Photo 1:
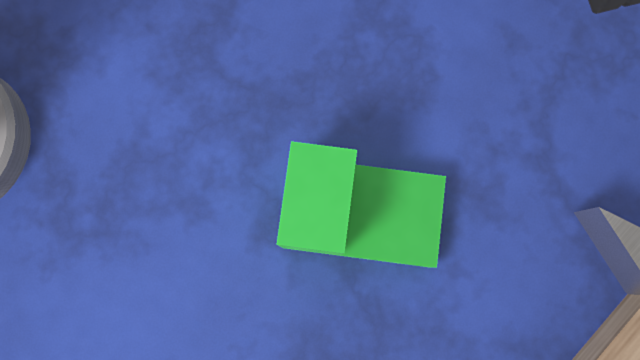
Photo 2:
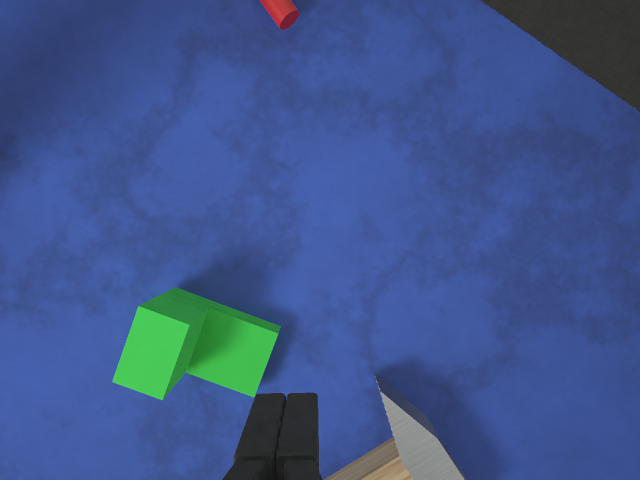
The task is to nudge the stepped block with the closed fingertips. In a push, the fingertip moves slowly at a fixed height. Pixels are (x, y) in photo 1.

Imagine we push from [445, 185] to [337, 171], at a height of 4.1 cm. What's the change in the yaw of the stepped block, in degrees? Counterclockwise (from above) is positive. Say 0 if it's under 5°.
22
